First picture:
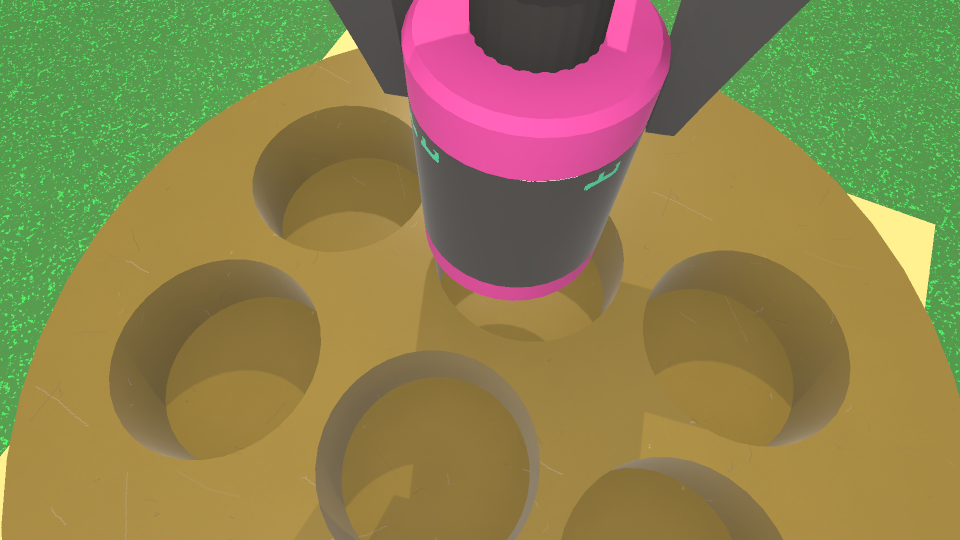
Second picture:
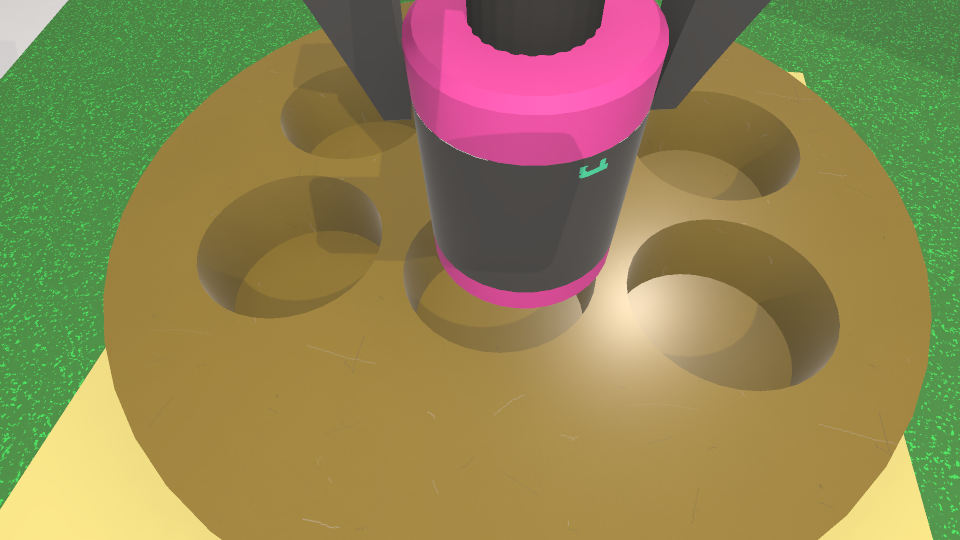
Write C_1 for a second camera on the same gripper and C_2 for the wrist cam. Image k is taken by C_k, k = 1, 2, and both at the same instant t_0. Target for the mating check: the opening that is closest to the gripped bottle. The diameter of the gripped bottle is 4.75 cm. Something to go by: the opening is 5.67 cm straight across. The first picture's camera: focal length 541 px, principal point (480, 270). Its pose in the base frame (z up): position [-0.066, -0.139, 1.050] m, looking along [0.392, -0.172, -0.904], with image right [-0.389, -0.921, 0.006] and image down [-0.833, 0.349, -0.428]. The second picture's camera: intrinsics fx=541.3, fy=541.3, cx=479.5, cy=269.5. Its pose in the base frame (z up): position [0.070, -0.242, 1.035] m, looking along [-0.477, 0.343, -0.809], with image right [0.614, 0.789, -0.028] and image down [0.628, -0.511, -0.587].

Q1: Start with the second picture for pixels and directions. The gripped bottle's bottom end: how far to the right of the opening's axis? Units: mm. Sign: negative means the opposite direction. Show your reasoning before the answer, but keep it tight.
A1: Lower end at (521, 237), opening at (499, 266)
Gap along the axis ≈ 12.8 mm
Pushed straight in, it lands at (520, 264)
Its miss has a component of 21.0 px to the right
Scale that way ≈ 3.39 px/mm
Offset = 21.0 / 3.39 = 6.2 mm
So: 6.2

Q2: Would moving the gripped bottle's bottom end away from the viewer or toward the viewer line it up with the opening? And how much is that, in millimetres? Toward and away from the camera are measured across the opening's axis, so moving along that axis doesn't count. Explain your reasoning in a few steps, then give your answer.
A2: The second picture: lower end at (521, 237), opening at (499, 266)
The first picture: lower end at (510, 226), opening at (529, 251)
Let g be the gap along the axis, d the offset away from the second picture's camera, and s the offset to the right in the second picture
s ≈ 6.2 mm
In the second picture it looks 8.1 mm out along the axis: 0.59 g + 0.81 d - 0.03 s = 8.1
In the first picture it looks 5.8 mm out along the axis: 0.47 g - 0.88 d + 0.1 s = 5.8
Solving: g = 12.8 mm, d = 0.9 mm
So: toward, 0.9 mm

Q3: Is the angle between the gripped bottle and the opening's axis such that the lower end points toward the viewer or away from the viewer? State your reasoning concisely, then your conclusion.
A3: Lower end at (521, 237)
50 mm back along its center line: (529, 86)
If it were straight, that would be at (529, 79)
The difference has a component of 6.9 px toward the viewer
At about 3.03 px/mm, that's 6.9 / 3.03 = 2.3 mm
Its tail end leans asin(2.3 / 50) = 3° that way, so its lower end points away from the viewer
So: away
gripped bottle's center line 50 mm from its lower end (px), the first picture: (528, 90)
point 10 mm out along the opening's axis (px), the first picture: (532, 235)
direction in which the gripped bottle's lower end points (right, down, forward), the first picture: [-0.02, 0.47, 0.88]
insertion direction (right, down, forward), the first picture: [-0.01, 0.43, 0.90]
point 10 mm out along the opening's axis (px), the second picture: (499, 245)
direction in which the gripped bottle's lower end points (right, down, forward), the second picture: [0.03, 0.55, 0.83]
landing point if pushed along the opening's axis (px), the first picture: (508, 247)

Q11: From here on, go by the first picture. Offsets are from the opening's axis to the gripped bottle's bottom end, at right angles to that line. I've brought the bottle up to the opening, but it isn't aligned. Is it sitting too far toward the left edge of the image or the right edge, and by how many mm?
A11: The left edge, 6.3 mm
